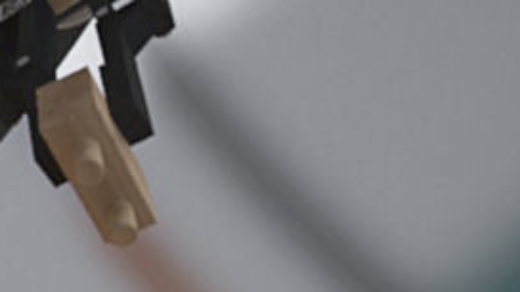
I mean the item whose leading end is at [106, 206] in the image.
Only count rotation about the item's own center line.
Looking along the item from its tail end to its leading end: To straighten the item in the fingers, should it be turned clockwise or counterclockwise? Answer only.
Clockwise
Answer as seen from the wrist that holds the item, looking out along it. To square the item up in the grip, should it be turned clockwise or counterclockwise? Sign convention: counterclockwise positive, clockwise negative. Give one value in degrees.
-5
